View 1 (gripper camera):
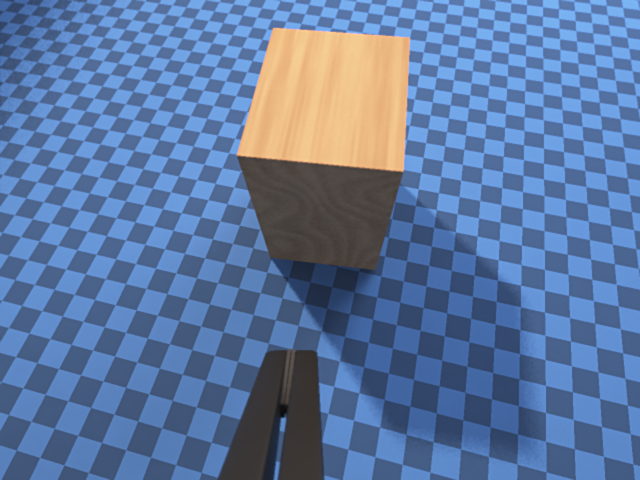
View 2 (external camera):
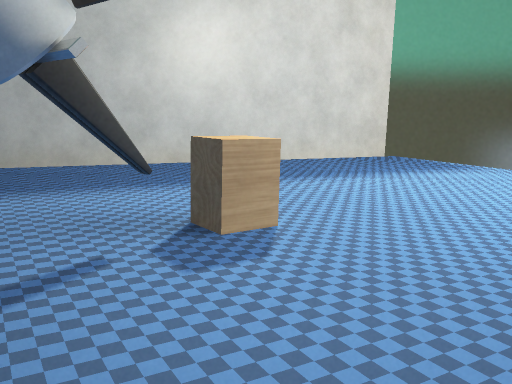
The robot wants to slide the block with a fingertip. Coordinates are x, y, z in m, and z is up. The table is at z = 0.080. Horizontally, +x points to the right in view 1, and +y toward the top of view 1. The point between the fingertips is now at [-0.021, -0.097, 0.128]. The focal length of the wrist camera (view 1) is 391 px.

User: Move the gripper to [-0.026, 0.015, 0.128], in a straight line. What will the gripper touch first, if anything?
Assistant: The block
